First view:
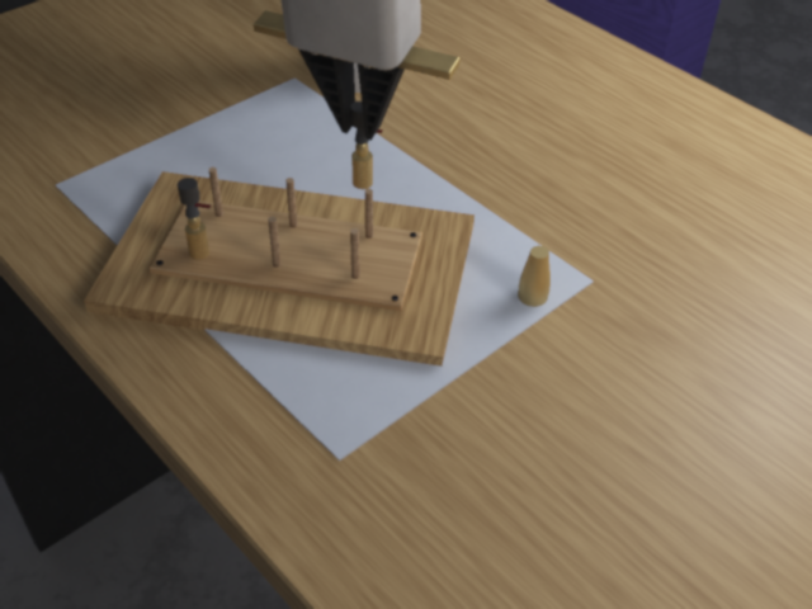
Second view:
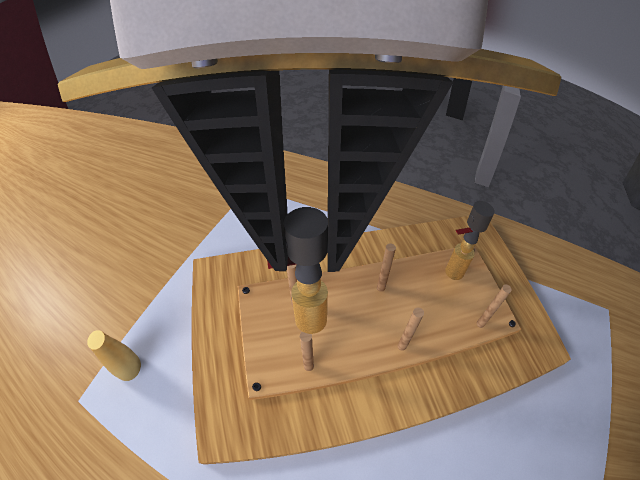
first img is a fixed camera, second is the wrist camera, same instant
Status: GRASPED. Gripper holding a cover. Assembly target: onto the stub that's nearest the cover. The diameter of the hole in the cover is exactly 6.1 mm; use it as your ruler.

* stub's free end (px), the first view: (368, 190)
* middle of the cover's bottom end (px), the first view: (362, 183)
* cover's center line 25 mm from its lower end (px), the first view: (362, 152)
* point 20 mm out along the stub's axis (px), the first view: (368, 167)
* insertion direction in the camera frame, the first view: [-0.02, 0.71, 0.71]
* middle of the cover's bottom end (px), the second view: (311, 319)
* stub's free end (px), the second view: (305, 336)
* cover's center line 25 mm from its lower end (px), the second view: (309, 288)
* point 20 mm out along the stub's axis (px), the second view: (303, 315)
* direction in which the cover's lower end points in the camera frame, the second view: [0.01, 0.66, 0.75]
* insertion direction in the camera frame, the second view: [0.01, 0.66, 0.75]
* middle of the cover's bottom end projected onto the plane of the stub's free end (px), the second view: (311, 328)
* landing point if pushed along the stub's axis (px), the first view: (362, 193)
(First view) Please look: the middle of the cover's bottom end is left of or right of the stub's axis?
left
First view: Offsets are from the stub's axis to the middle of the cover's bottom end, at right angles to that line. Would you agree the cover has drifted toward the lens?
Yes
